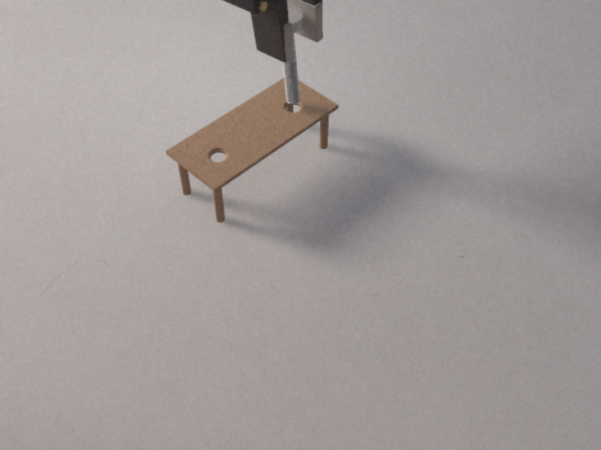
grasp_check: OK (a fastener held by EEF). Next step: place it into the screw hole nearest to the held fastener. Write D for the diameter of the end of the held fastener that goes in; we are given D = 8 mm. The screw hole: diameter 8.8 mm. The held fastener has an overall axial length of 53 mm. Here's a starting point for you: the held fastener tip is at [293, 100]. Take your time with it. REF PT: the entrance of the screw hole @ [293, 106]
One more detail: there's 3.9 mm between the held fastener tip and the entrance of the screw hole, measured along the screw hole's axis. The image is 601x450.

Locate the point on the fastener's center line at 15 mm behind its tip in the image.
[291, 78]
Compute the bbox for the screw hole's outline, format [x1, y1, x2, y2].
[285, 101, 300, 110]
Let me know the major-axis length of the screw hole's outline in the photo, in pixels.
15
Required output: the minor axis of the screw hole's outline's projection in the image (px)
10
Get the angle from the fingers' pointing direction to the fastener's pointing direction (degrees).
3.1
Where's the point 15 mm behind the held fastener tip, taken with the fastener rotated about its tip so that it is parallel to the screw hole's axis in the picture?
[293, 79]
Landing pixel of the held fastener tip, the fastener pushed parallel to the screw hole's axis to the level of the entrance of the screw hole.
[293, 105]
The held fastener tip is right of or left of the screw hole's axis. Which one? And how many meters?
0.0001 m right
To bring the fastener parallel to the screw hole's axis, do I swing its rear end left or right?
Right
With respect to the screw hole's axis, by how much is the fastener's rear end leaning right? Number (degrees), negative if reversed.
-4.7
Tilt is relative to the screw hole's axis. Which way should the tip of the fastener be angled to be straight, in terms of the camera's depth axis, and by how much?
Away from the camera, 5.4°
